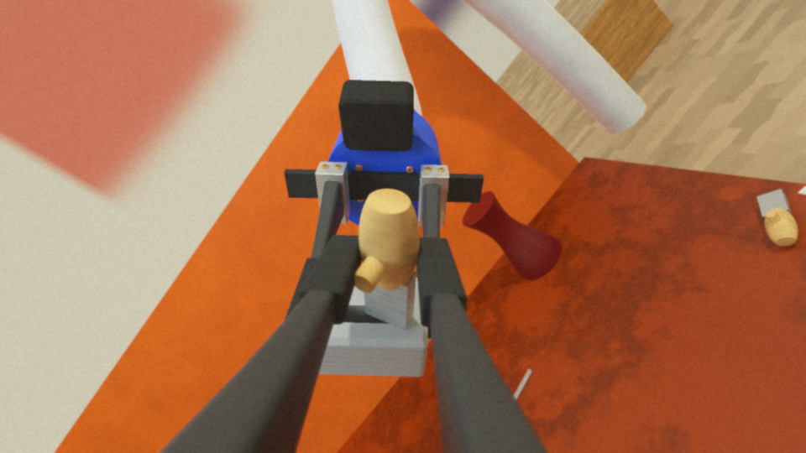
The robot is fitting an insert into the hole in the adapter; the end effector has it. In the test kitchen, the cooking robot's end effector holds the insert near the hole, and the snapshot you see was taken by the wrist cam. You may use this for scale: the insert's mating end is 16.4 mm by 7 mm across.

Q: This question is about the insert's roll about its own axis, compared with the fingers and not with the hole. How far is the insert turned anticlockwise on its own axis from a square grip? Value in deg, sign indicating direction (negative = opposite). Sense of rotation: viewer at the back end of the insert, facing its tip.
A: -24
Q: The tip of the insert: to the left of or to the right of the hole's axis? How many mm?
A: 8.6 mm right
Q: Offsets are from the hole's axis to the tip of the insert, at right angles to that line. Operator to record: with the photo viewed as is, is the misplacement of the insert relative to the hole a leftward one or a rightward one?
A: Rightward
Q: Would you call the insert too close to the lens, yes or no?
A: Yes
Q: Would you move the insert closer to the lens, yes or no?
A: No
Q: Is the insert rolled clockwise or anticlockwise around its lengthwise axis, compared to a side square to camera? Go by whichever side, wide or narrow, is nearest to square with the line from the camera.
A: Clockwise
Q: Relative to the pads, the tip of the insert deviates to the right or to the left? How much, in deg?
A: 0°
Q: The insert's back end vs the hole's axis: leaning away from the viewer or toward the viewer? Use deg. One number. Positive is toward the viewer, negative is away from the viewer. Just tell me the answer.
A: 0
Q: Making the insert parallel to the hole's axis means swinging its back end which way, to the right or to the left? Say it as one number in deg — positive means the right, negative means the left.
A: 0
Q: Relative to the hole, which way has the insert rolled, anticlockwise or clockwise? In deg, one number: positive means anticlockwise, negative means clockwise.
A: -24
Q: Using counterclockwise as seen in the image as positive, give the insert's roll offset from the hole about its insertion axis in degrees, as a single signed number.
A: -24
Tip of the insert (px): [389, 314]
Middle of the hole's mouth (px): [366, 314]
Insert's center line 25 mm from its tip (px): [389, 270]
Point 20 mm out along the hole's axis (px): [363, 279]
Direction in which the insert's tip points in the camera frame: [-0.02, 0.74, 0.67]
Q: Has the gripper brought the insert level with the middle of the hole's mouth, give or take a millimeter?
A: Yes
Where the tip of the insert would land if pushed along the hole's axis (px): [389, 315]
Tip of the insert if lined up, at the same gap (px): [366, 313]
